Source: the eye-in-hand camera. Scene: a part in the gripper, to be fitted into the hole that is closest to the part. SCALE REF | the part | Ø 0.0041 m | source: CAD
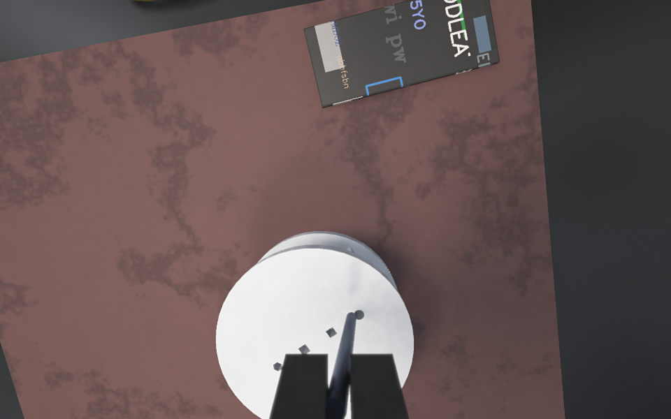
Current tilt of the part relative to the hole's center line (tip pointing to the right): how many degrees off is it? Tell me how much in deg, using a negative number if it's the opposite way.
2

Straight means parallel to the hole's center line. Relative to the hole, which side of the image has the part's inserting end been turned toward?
Right

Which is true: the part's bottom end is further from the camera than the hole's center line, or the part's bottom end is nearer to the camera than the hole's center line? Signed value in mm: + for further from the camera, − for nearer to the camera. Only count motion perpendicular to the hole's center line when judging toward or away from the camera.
-2.4

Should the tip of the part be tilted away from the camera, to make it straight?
No

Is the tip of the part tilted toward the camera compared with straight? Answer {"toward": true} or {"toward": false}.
{"toward": false}

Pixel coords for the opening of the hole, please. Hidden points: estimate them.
(359, 314)

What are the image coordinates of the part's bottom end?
(351, 317)

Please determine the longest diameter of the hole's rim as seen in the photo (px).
10

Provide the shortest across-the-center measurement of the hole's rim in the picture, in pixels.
10

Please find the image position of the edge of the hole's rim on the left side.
(353, 315)

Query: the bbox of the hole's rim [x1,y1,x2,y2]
[353, 309, 364, 319]

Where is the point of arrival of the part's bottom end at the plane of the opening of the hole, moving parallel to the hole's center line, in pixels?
(351, 309)

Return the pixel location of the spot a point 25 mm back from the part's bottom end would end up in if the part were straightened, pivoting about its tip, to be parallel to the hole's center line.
(352, 354)

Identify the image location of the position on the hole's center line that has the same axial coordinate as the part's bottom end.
(359, 322)

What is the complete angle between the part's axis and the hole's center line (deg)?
13
